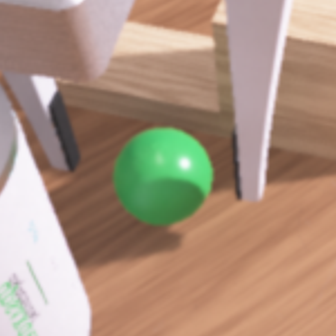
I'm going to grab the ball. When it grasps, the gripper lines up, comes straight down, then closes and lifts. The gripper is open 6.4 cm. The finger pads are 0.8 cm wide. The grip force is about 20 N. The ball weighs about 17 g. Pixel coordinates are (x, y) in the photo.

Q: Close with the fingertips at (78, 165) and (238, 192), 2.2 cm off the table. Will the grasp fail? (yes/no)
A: no
